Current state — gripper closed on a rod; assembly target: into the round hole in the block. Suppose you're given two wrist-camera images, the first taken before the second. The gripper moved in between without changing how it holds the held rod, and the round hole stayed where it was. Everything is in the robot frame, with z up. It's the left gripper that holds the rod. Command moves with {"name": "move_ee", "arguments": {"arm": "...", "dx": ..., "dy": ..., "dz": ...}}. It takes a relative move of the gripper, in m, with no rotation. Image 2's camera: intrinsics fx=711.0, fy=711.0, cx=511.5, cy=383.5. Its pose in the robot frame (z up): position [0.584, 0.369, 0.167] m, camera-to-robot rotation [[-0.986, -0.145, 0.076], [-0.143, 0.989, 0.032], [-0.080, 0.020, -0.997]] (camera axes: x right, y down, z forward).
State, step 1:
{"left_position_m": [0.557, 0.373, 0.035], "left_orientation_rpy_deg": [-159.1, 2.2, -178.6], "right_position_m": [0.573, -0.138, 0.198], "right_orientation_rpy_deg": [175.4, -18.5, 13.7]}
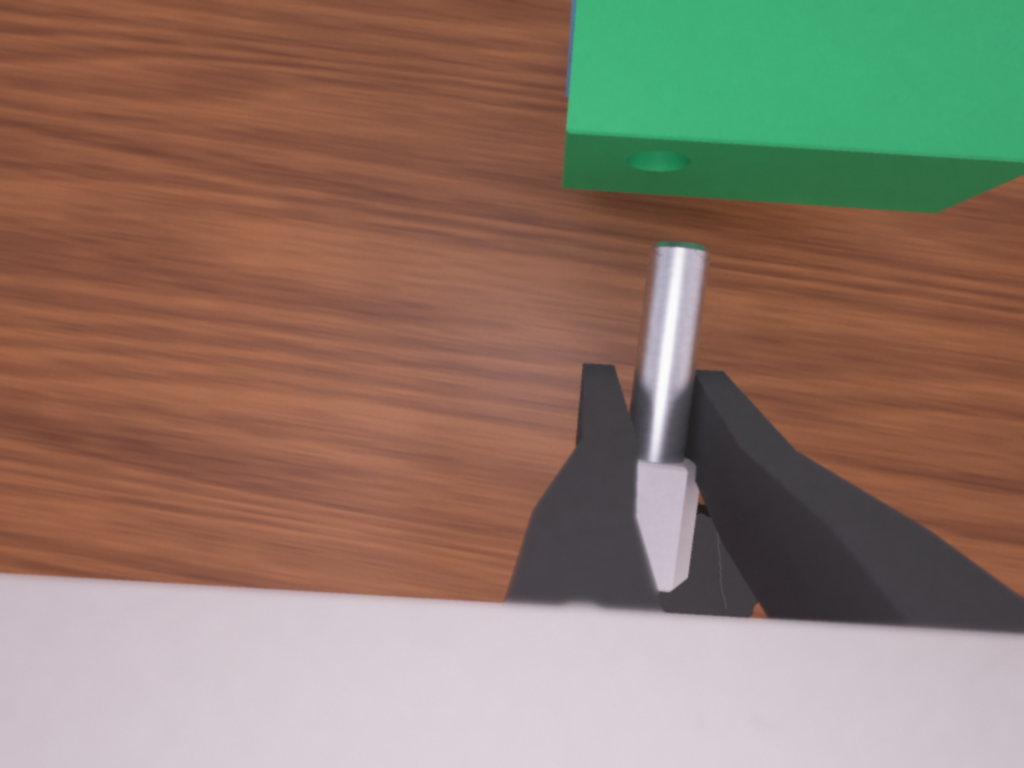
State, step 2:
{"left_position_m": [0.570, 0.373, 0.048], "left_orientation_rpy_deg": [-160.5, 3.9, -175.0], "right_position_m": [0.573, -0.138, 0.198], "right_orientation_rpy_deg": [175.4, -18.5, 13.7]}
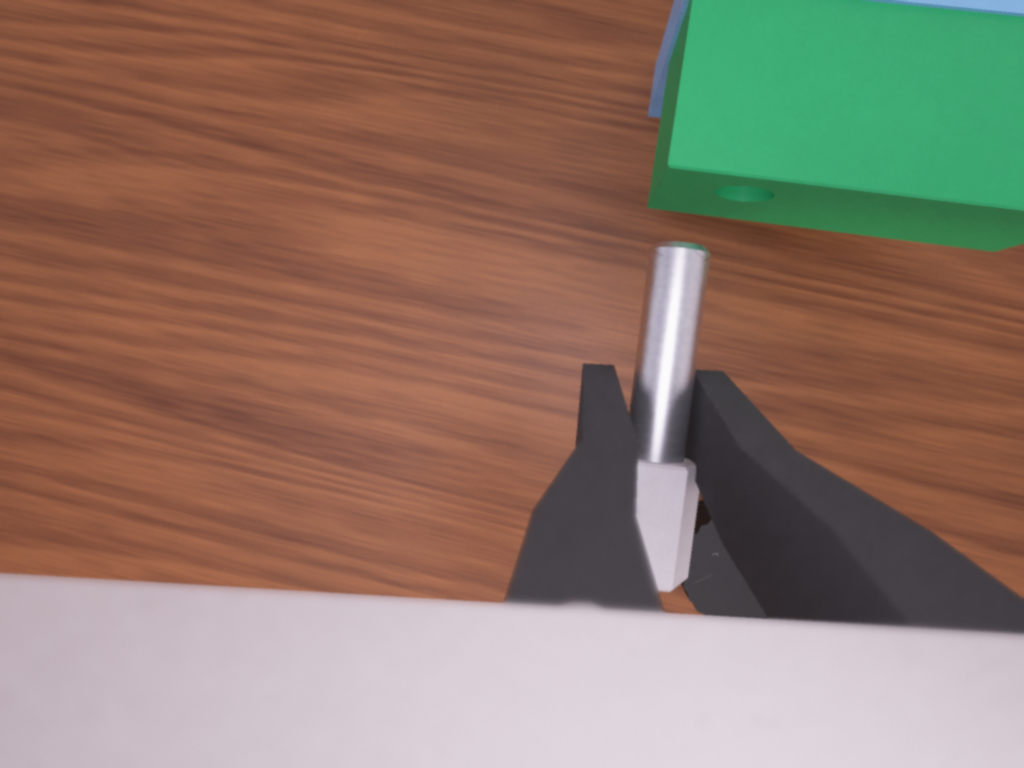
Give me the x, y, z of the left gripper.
[0.570, 0.373, 0.048]
